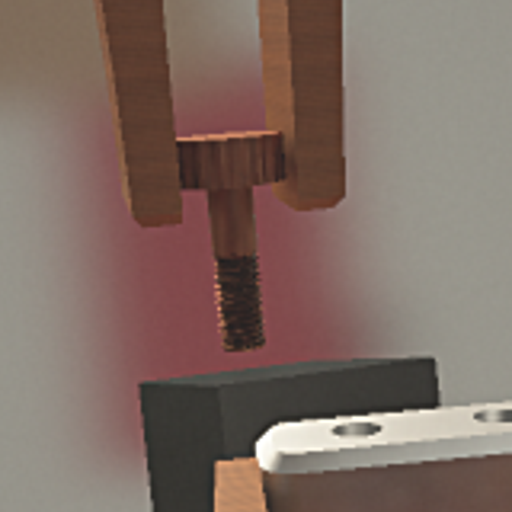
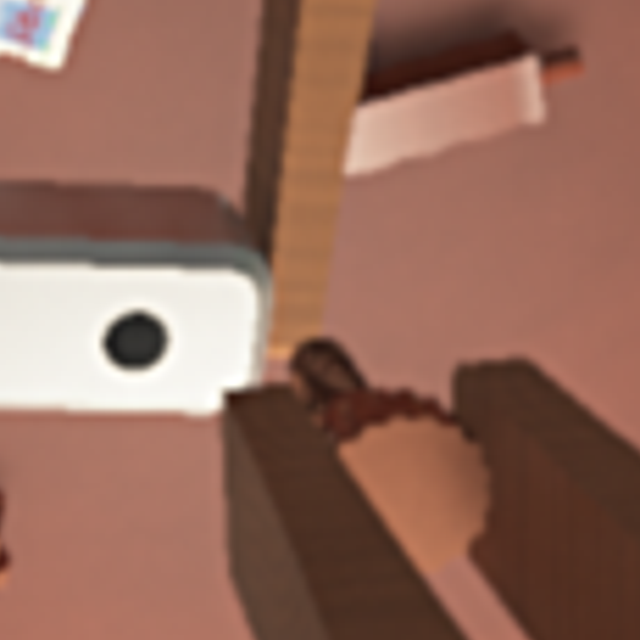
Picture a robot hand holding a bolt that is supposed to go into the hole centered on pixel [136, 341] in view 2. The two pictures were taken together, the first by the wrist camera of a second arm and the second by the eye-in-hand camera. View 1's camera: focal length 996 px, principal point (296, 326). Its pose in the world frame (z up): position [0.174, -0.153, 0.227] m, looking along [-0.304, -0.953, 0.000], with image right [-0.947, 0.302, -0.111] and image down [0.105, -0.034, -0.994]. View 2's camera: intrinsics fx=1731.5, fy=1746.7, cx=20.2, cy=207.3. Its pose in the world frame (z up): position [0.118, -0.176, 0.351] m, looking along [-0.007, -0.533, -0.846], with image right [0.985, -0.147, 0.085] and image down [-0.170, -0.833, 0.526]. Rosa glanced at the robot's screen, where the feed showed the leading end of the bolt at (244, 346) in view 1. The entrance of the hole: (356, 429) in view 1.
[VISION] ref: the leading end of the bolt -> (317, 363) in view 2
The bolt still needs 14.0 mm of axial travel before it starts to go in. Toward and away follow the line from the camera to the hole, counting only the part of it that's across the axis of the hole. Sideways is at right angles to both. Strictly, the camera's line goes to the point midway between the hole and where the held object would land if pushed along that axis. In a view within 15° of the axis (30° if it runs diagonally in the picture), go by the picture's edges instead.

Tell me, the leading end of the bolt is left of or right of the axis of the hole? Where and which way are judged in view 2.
right
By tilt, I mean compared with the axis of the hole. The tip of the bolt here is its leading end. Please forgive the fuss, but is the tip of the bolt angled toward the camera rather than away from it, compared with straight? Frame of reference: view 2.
No
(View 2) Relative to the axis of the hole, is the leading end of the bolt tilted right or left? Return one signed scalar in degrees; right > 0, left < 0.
-2
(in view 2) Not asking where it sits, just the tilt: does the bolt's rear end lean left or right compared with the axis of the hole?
right
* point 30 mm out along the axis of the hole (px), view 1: (343, 211)
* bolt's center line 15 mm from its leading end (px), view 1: (233, 232)
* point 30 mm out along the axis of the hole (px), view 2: (184, 496)
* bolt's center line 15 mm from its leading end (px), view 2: (361, 434)
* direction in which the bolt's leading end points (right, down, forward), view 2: [-0.09, -0.31, 0.95]
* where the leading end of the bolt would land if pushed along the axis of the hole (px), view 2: (284, 301)
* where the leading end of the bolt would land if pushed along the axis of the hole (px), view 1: (252, 450)
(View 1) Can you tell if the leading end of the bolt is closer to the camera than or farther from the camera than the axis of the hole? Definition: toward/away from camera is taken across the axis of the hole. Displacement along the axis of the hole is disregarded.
closer
